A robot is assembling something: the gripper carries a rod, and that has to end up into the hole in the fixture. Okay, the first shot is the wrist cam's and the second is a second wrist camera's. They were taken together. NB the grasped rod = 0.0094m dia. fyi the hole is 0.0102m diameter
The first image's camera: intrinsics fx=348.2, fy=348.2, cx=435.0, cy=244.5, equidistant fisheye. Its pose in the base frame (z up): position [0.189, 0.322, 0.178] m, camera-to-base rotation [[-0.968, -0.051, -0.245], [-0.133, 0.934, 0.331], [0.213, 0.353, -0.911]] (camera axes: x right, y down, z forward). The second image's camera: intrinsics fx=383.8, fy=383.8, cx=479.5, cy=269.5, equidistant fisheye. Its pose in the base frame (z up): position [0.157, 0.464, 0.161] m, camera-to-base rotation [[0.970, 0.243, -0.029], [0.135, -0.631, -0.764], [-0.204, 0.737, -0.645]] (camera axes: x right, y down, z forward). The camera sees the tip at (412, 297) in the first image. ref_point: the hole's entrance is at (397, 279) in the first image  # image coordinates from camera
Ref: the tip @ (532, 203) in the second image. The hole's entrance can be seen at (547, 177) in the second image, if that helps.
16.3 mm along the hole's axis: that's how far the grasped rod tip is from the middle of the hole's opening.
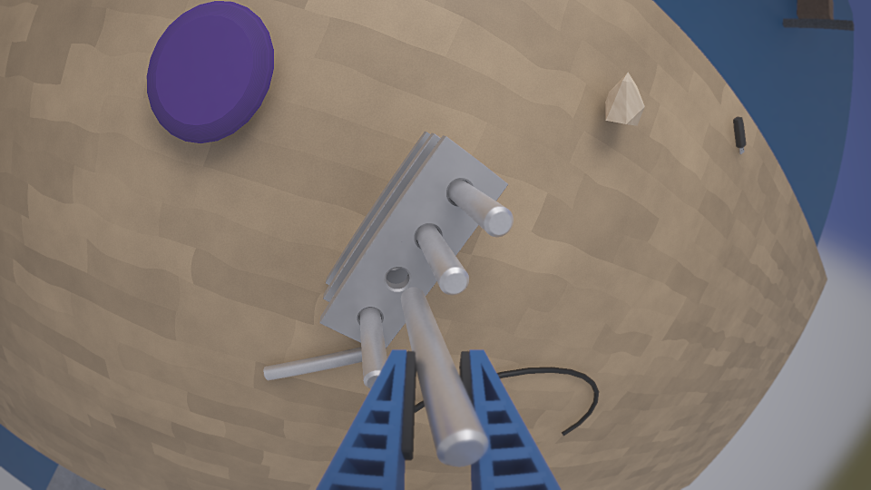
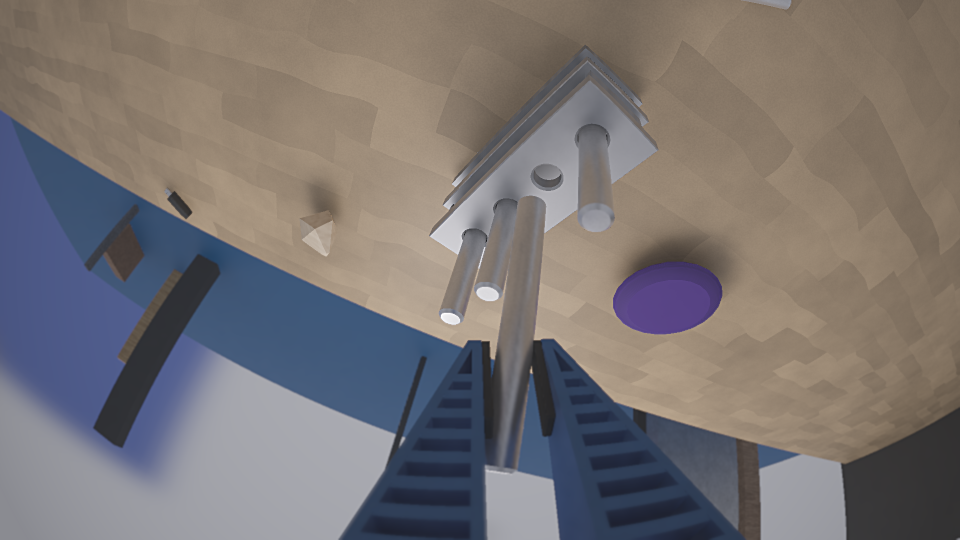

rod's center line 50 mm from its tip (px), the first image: (434, 365)
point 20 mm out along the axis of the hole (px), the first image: (404, 303)
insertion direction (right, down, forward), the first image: [-0.21, -0.35, 0.91]
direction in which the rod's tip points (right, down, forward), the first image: [-0.17, -0.20, 0.97]
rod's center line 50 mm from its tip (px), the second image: (514, 348)
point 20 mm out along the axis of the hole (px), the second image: (542, 212)
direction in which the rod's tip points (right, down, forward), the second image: [0.16, -0.84, 0.52]
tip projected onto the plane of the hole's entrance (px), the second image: (536, 175)
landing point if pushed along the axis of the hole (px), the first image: (406, 279)

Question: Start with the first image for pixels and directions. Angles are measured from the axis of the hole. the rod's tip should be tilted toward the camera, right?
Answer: yes

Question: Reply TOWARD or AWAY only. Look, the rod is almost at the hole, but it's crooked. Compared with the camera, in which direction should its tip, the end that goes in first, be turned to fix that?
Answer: TOWARD

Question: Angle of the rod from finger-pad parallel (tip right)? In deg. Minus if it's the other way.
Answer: -10

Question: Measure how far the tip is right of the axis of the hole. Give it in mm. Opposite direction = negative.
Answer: 3.7

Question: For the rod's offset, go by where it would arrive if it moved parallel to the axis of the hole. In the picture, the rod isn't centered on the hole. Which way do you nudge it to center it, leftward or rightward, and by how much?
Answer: Leftward, 3.7 mm

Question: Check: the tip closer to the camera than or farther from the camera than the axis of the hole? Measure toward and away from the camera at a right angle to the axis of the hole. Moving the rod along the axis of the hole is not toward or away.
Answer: farther

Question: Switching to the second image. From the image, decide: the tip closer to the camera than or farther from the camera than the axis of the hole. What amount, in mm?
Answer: closer, 0.1 mm

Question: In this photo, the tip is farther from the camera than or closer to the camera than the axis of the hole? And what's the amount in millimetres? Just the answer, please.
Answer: closer, 0.1 mm
